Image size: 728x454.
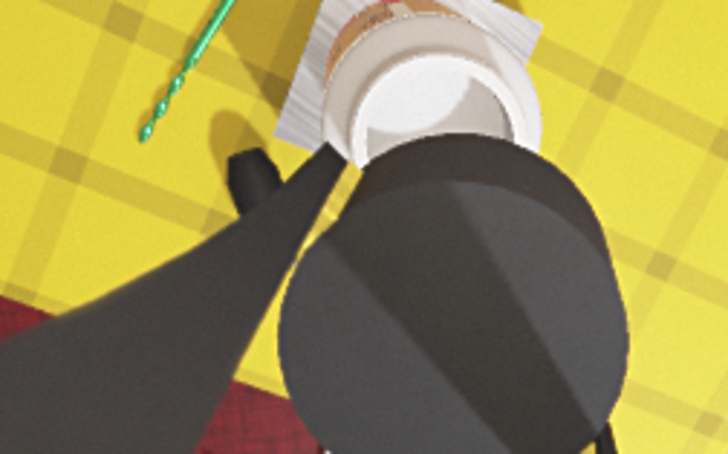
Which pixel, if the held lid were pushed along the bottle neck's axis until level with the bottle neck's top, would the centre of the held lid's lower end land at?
(426, 177)

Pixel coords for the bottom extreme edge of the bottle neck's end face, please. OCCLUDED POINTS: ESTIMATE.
(444, 229)

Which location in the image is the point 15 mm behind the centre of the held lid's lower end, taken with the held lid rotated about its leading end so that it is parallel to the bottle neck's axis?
(476, 315)

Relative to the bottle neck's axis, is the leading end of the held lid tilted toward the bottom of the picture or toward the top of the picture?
up

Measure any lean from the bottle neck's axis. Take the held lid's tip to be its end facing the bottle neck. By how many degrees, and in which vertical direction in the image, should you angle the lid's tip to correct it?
3.0° down

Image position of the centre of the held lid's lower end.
(463, 279)

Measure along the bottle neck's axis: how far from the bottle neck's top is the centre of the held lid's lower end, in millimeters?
Can't tell exactly when looking along the axis: roughly 53 to 75 mm. A look from the side would settle it.

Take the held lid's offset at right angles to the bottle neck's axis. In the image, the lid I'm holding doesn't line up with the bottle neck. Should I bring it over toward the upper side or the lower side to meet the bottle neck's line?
upper

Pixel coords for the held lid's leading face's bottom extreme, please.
(467, 410)

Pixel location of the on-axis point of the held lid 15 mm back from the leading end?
(458, 322)

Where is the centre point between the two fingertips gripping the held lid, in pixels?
(460, 299)
